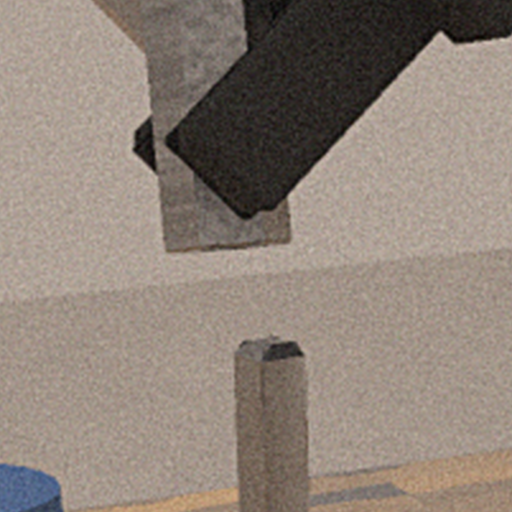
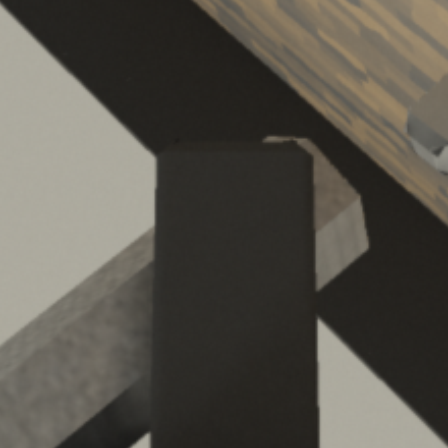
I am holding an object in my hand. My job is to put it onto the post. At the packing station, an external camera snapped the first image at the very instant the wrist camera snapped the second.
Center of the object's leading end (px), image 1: (228, 248)
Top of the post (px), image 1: (269, 341)
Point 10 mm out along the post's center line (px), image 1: (266, 256)
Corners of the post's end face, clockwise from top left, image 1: (238, 340), (276, 334), (300, 342), (262, 348)
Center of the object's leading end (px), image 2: (320, 190)
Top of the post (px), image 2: (423, 152)
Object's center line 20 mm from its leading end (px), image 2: (165, 315)
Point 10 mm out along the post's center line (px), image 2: (351, 221)
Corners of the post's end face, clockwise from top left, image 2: (400, 125), (436, 153), (446, 179), (411, 152)
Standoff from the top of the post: 10.5 mm
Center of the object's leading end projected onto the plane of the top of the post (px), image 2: (398, 117)
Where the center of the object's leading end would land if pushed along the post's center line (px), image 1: (231, 337)

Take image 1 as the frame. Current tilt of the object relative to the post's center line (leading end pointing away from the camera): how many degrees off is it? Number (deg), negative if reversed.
-14

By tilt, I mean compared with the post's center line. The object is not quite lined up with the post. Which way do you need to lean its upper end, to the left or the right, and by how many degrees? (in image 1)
To the right, 4°

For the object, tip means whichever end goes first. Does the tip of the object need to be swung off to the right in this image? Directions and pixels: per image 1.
No.

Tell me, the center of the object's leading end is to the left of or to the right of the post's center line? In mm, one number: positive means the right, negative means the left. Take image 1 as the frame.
-4.3

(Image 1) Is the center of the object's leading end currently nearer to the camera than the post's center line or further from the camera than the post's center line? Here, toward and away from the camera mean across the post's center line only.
Further

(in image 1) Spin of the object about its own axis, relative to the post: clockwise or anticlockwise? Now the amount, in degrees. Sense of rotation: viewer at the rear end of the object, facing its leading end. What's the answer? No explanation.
Anticlockwise, 3°
